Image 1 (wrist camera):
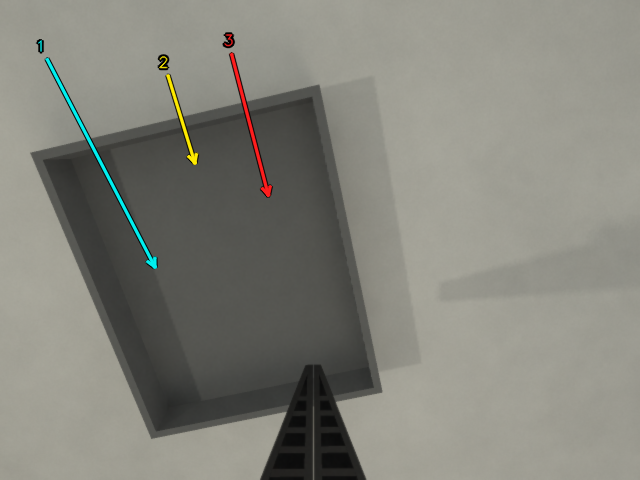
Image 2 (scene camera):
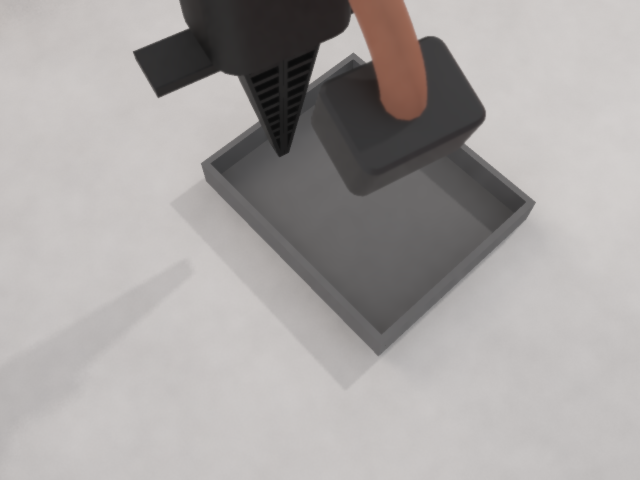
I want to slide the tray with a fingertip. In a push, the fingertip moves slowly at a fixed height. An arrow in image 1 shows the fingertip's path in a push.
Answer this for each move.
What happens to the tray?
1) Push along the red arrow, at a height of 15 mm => It slides, and turns clockwise by about 10° (seen from above).
